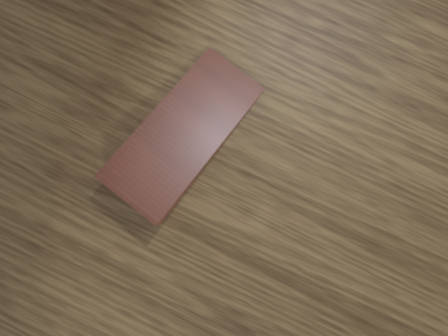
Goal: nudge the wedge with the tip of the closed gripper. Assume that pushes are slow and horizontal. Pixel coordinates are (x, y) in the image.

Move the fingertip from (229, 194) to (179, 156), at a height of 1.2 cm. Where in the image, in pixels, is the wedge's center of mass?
(171, 148)

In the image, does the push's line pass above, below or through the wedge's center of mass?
Through it

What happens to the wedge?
It slides along with almost no turn.
